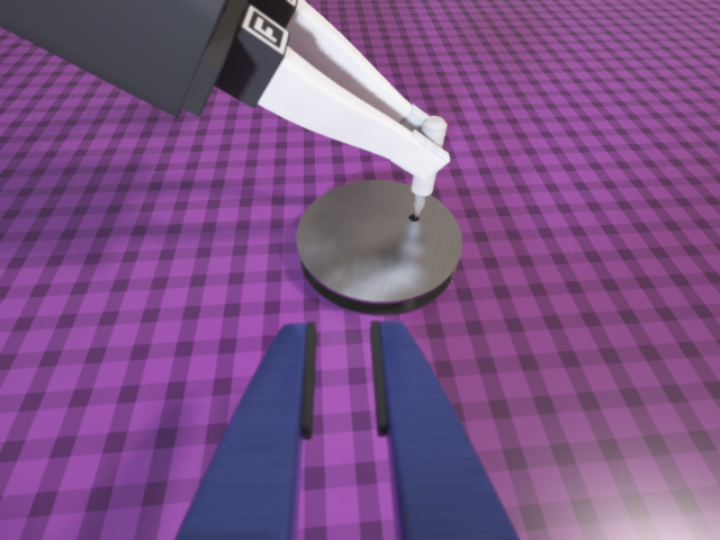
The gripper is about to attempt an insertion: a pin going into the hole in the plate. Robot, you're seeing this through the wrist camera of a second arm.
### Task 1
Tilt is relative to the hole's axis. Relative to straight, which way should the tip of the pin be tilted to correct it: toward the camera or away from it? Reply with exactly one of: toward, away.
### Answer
away
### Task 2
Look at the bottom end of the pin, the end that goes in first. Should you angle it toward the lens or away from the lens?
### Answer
away
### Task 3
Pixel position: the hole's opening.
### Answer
(414, 217)
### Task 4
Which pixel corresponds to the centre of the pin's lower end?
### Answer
(416, 217)
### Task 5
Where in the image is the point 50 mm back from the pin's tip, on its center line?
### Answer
(431, 138)
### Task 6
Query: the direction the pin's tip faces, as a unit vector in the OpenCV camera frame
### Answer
[-0.05, 0.69, 0.72]
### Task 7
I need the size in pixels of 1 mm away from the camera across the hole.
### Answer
1.2
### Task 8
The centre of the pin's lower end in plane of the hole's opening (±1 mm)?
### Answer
Yes
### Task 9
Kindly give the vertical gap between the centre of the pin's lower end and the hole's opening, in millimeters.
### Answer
0.2 mm
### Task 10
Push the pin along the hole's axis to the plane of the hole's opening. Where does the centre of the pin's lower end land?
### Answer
(416, 217)
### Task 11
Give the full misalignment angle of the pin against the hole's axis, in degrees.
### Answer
6°
